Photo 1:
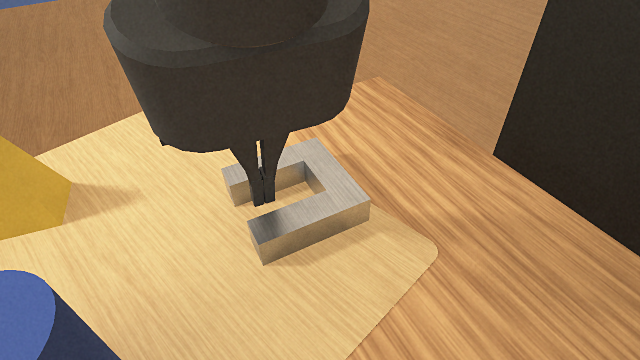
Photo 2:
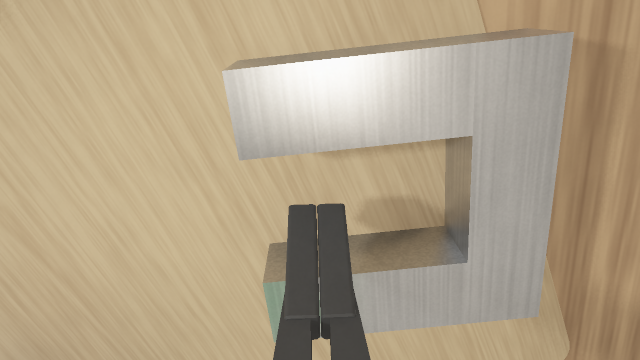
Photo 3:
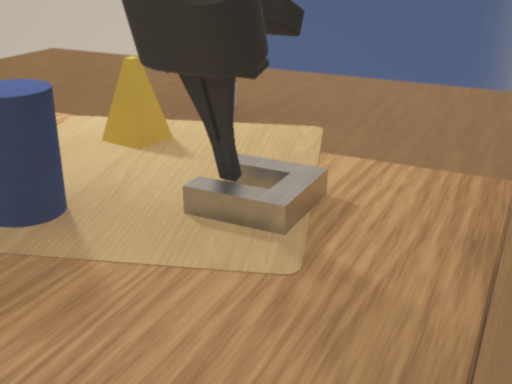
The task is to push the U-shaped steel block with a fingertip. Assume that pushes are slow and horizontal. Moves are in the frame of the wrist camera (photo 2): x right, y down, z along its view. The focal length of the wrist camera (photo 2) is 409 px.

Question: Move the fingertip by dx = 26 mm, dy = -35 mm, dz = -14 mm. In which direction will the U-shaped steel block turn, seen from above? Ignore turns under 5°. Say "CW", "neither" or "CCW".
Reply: CW
